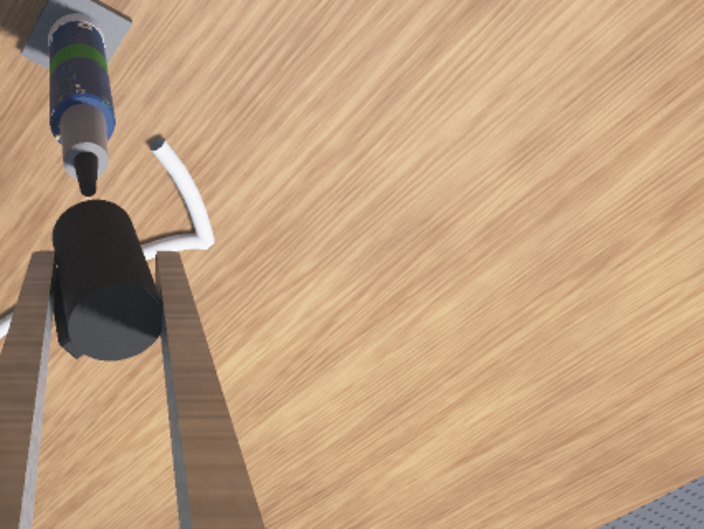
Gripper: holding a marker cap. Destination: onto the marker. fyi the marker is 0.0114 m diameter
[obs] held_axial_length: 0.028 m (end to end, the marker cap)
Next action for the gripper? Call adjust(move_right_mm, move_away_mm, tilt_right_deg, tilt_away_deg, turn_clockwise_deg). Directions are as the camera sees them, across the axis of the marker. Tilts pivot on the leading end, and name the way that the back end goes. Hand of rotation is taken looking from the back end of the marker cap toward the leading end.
adjust(-0.2, -1.6, -6, 7, 0)
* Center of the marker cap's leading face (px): (92, 234)
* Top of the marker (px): (88, 190)
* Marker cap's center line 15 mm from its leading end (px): (104, 277)
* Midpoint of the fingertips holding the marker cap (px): (105, 262)
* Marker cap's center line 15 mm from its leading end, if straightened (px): (97, 286)
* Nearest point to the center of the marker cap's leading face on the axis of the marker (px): (91, 228)
